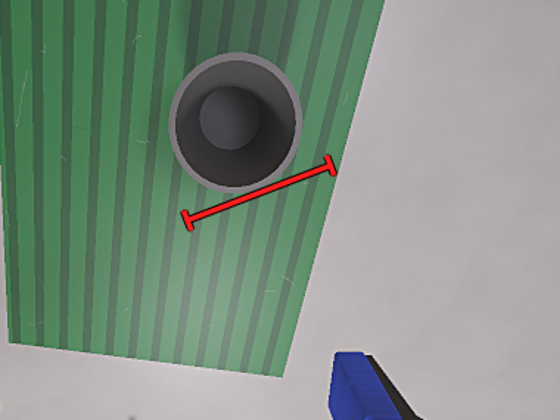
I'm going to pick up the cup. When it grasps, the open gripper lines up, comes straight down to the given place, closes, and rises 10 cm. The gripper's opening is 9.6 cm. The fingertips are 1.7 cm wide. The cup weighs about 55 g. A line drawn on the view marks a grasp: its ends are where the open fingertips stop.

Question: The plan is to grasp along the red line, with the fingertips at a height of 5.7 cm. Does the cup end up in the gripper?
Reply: No.
